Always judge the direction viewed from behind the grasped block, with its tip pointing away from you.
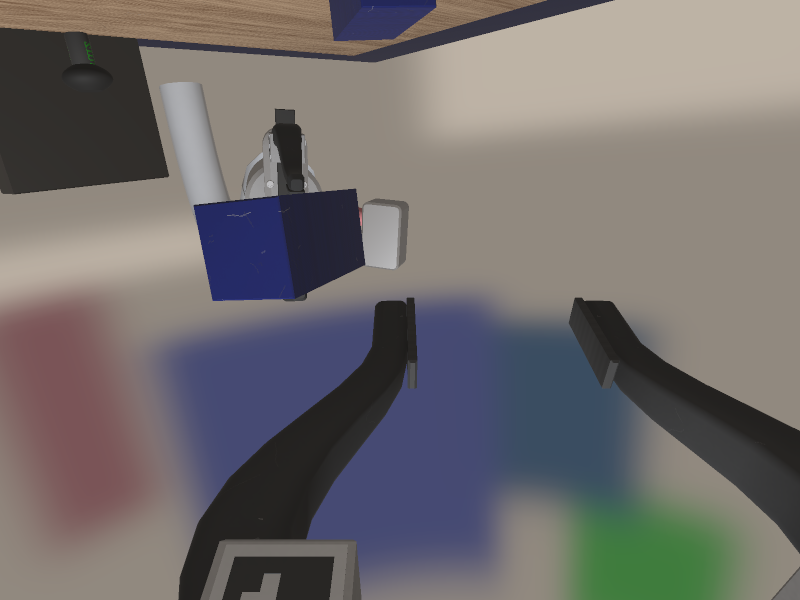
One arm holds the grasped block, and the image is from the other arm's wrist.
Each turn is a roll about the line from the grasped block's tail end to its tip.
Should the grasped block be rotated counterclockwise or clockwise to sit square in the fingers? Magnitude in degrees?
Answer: Counterclockwise, 11°

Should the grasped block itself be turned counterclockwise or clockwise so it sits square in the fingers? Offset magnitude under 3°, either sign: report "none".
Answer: Counterclockwise
